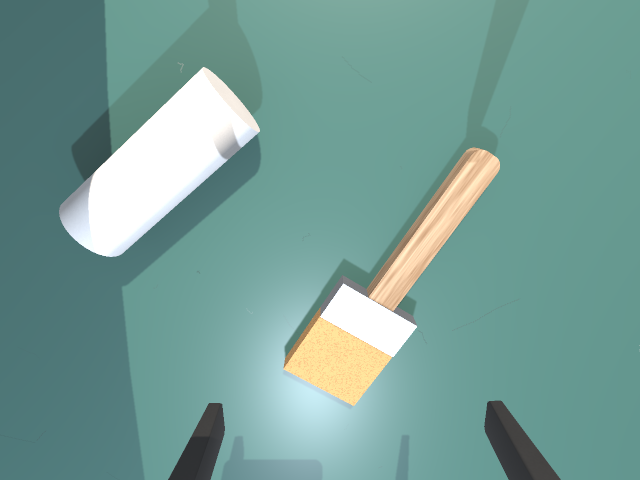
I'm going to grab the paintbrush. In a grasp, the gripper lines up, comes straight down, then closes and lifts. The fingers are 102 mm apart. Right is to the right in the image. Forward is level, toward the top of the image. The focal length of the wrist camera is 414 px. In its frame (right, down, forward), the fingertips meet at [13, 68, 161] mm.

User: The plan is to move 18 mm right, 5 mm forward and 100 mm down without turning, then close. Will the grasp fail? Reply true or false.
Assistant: false
